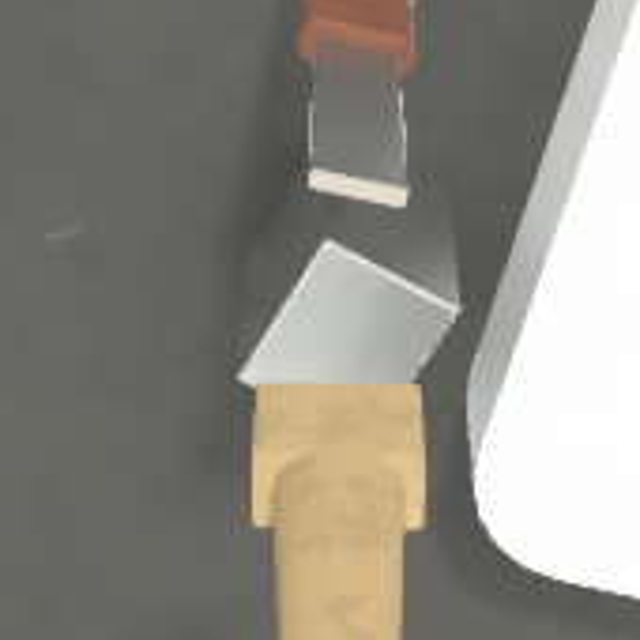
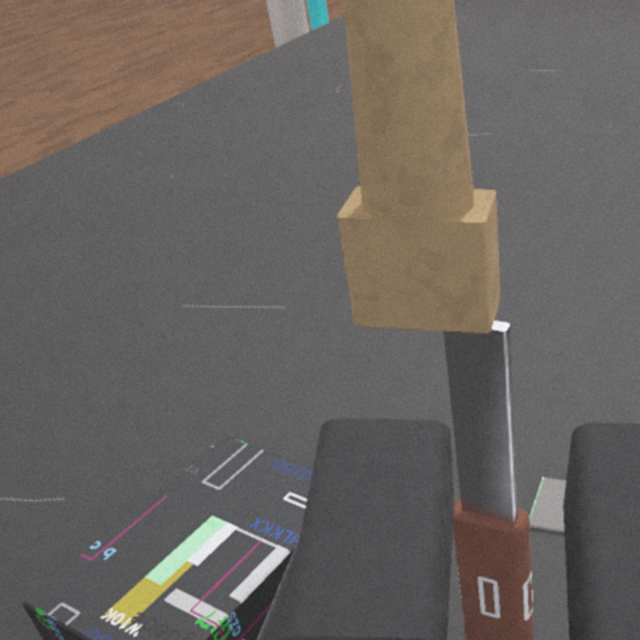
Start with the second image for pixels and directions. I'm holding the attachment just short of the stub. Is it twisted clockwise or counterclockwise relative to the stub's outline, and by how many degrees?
Counterclockwise, 12 degrees.
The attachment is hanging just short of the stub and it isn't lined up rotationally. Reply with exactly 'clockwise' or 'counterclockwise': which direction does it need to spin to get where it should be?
clockwise
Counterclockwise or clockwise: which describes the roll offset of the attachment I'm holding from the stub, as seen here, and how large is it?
Counterclockwise, 12°.
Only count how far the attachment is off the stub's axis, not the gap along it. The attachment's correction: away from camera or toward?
Away from the camera.
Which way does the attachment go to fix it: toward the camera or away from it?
Away from the camera, 17.8 mm.
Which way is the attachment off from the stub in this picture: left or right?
left
